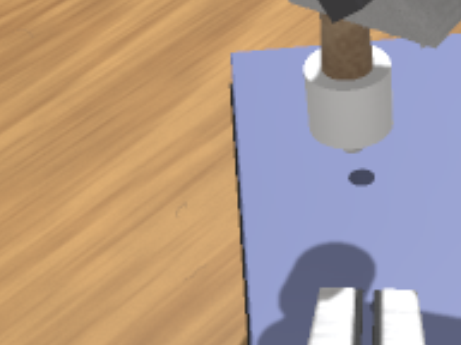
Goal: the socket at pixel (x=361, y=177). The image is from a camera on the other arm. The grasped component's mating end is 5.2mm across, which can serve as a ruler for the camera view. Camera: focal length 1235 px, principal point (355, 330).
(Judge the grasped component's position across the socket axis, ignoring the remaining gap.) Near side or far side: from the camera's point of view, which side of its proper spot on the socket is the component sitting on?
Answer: Near side
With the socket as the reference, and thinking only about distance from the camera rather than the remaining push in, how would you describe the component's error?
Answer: Closer to the camera than the target
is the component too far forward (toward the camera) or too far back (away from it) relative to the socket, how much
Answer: too far forward, 13.6 mm
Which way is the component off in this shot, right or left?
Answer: It's off to the left.
